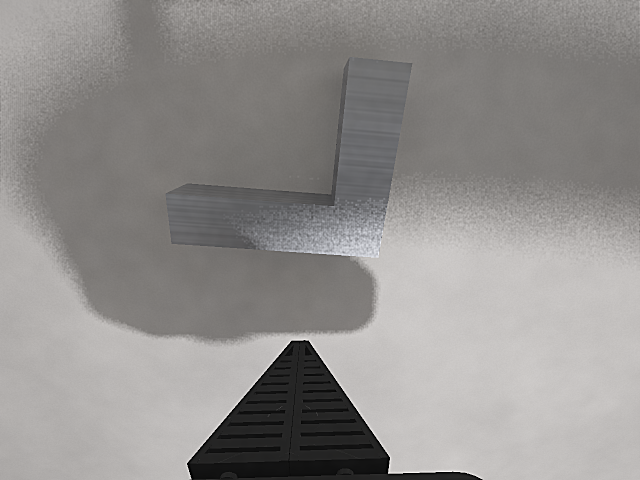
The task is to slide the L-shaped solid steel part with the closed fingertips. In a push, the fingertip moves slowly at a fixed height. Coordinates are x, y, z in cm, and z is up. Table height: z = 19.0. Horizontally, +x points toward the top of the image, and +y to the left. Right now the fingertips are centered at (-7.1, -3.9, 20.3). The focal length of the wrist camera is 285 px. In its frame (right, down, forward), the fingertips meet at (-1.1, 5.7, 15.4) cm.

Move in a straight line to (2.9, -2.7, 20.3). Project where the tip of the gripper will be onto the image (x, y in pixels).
(264, 155)

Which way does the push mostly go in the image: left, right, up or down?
up

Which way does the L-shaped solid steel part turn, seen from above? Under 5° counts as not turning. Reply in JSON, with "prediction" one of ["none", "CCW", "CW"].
{"prediction": "CW"}
